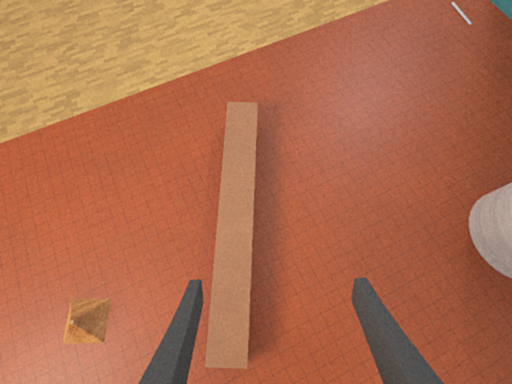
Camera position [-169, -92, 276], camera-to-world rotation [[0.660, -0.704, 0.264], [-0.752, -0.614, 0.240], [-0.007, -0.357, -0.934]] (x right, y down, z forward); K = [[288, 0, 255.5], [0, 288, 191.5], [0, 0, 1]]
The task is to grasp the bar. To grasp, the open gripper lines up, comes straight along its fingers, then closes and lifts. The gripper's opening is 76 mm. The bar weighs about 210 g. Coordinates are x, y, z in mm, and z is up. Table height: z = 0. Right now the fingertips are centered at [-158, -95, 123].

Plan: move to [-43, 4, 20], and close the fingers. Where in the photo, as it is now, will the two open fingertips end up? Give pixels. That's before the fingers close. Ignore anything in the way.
[231, 137] and [305, 137]

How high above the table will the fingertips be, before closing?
20 mm

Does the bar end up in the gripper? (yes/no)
no

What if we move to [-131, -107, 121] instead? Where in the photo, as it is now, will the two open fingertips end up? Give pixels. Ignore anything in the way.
[255, 264] and [399, 263]

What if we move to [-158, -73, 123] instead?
[172, 259] and [316, 258]

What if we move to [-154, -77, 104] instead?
[191, 262] and [320, 261]

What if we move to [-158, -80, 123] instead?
[182, 269] and [328, 268]
